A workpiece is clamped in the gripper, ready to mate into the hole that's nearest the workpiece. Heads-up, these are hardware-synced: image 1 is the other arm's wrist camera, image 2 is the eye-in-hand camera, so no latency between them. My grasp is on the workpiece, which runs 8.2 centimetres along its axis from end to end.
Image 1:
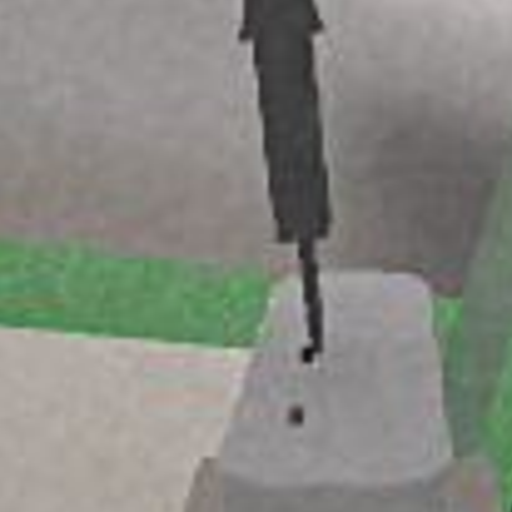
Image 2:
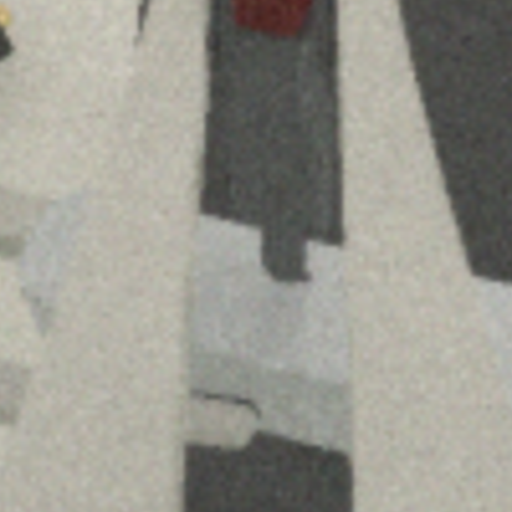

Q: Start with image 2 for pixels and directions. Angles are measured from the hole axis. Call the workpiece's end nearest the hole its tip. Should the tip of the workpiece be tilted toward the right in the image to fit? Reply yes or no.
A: yes
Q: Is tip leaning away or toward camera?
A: toward
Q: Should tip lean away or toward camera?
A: away
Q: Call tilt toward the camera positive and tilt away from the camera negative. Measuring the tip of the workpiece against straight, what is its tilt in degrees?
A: +5°
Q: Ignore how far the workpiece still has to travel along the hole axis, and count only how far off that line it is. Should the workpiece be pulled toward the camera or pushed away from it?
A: pushed
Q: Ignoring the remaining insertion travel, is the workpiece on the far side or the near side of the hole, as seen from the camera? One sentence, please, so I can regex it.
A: It is on the near side.
